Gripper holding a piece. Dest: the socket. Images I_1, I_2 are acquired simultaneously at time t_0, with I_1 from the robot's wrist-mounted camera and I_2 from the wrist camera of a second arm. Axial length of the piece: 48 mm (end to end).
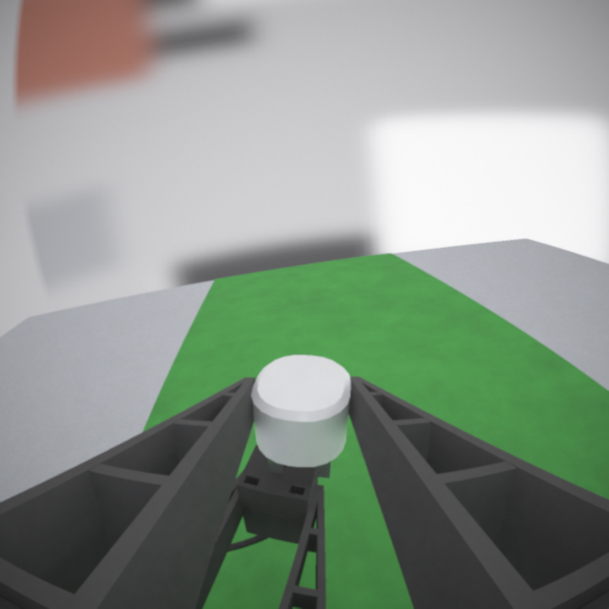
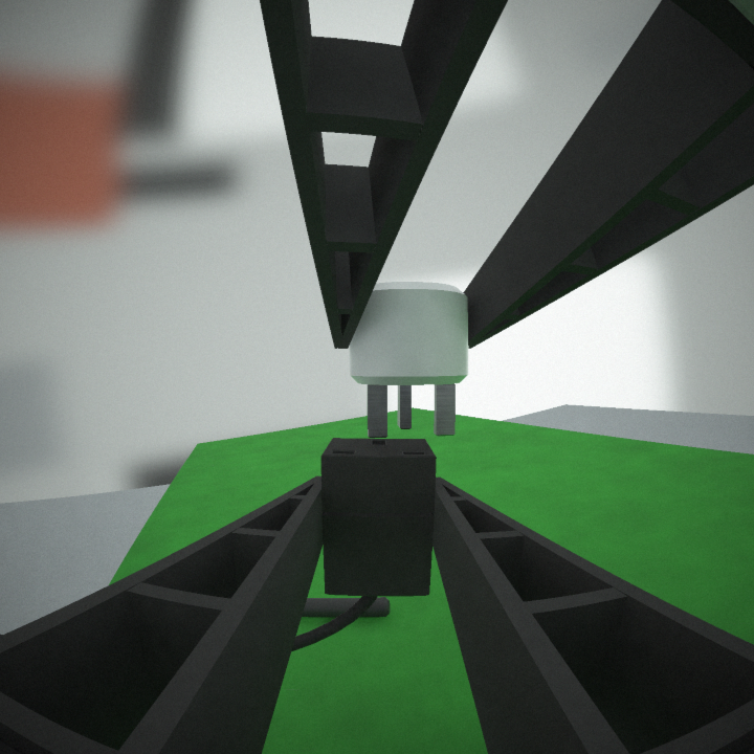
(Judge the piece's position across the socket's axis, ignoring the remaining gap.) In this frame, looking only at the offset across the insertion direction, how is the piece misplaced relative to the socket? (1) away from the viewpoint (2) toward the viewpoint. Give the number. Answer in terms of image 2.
1
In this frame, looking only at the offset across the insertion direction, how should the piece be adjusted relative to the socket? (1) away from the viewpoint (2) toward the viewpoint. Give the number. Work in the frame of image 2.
2
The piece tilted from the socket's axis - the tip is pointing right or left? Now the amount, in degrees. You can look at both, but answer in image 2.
1° right
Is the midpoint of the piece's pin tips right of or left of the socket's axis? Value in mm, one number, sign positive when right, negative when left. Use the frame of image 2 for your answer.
9.5
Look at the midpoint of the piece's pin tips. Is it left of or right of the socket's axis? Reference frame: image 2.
Right
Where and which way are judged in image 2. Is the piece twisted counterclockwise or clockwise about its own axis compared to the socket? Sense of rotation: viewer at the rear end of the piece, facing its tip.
Counterclockwise
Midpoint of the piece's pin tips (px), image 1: [302, 458]
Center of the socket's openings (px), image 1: [279, 470]
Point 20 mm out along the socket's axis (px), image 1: [278, 443]
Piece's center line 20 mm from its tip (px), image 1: [302, 429]
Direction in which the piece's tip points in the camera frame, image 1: [0.00, 0.93, 0.37]
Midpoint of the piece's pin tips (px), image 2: [407, 431]
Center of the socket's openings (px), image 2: [378, 446]
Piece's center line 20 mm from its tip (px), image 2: [407, 373]
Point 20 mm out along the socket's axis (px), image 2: [379, 385]
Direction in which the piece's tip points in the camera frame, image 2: [0.01, 1.00, 0.04]
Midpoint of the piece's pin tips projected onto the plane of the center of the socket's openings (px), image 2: [406, 442]
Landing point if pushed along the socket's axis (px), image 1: [302, 463]
